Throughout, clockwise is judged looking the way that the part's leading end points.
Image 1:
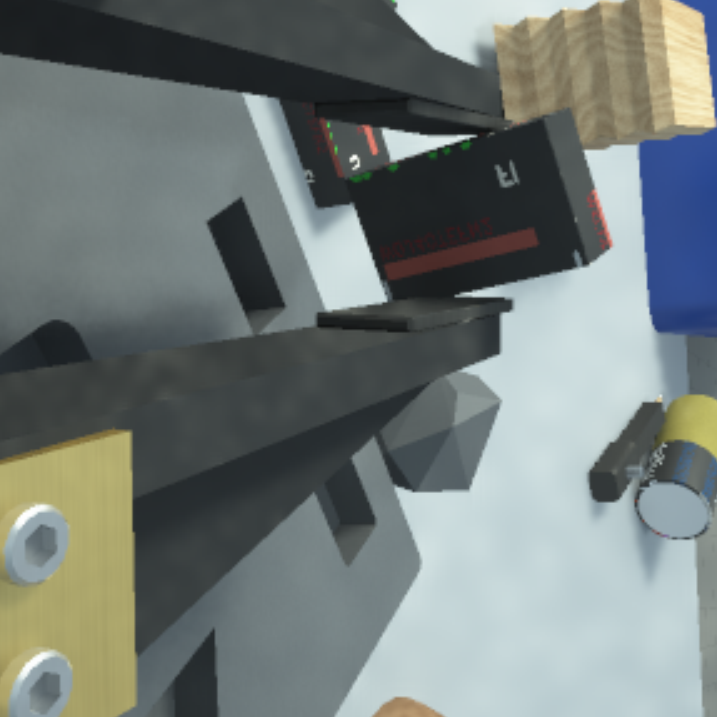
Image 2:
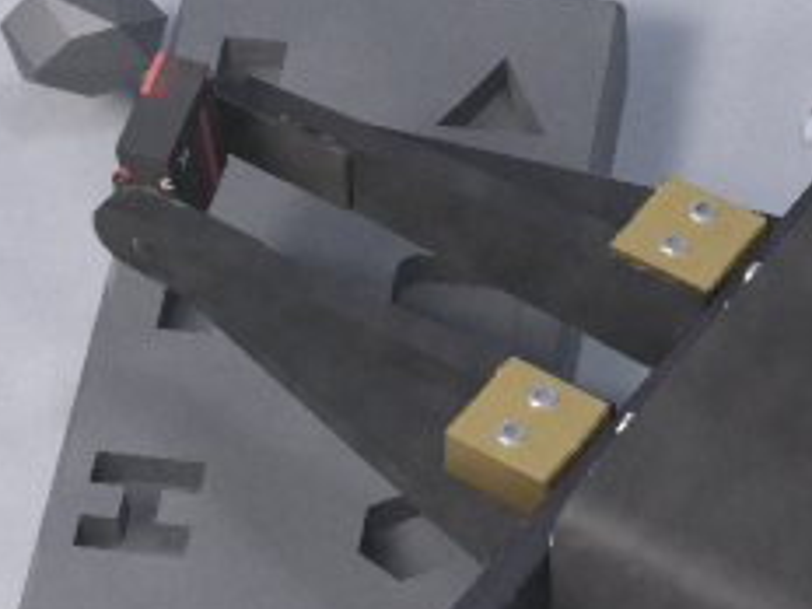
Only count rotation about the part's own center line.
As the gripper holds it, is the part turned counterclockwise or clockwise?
Counterclockwise
